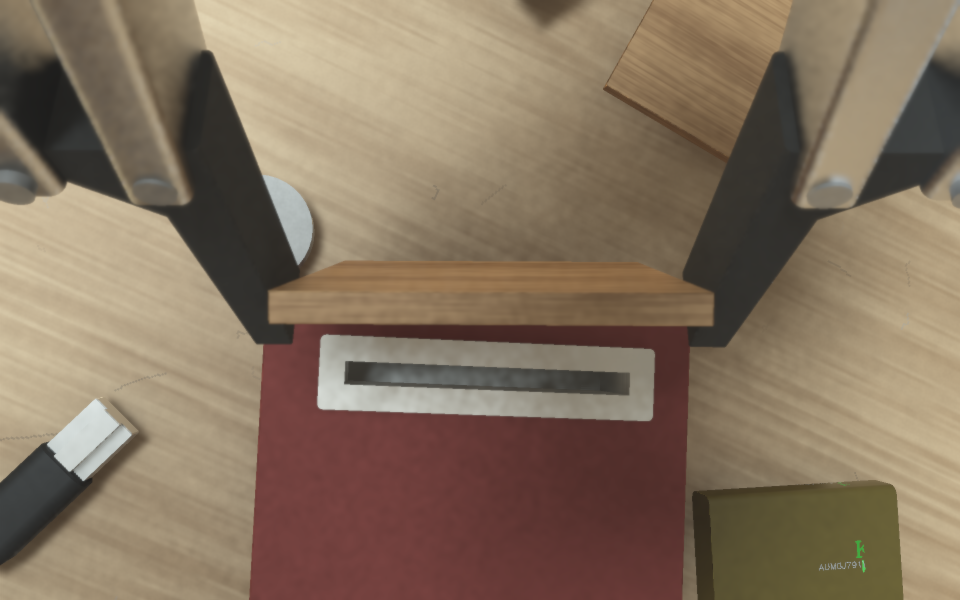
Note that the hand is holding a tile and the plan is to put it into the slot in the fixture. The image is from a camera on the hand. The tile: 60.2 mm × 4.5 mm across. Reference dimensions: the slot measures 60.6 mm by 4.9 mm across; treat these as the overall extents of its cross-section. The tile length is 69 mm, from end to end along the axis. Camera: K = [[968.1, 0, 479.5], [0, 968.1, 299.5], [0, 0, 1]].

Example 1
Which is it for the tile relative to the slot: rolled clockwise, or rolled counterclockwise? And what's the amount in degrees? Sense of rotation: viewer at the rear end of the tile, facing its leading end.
Counterclockwise, 3 degrees
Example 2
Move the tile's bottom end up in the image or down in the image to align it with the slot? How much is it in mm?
Down, 22 mm
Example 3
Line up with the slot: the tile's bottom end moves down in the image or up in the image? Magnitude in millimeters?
Down, 22 mm
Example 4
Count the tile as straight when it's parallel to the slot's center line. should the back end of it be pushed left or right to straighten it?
right
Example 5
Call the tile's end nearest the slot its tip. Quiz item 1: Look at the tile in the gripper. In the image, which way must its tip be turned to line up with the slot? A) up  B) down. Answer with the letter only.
B
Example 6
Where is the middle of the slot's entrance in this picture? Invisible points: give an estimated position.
(489, 378)
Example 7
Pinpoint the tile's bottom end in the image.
(490, 272)
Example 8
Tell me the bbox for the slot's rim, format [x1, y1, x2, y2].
[344, 360, 630, 395]
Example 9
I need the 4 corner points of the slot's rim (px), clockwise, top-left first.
(345, 360), (630, 372), (629, 395), (344, 384)
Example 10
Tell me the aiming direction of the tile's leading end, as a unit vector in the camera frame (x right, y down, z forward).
[0.01, -0.10, 0.99]
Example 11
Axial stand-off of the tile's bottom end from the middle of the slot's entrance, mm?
Unclear when looking along the axis: probably 0 to 19 mm. A side view would help.
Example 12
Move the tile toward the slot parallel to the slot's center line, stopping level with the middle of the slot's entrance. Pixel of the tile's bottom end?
(487, 274)
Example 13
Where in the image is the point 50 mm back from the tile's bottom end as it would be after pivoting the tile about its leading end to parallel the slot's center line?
(528, 245)
